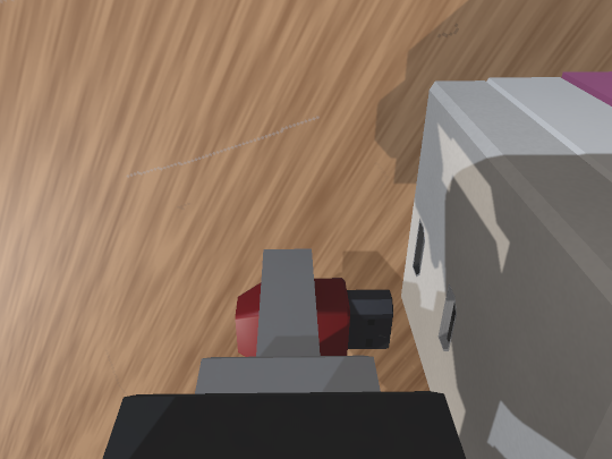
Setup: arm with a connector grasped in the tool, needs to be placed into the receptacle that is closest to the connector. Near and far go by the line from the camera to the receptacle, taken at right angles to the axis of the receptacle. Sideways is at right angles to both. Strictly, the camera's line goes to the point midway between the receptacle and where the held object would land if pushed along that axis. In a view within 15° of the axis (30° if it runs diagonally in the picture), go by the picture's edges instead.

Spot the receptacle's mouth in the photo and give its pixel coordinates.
[447, 321]

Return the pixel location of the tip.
[389, 323]

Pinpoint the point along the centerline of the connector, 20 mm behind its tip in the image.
[292, 323]

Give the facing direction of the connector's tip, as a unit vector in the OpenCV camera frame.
[1.00, -0.01, 0.00]

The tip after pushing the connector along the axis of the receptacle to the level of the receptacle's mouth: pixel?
[448, 322]

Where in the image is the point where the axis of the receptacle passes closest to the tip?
[389, 322]

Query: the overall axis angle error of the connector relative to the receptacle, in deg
0
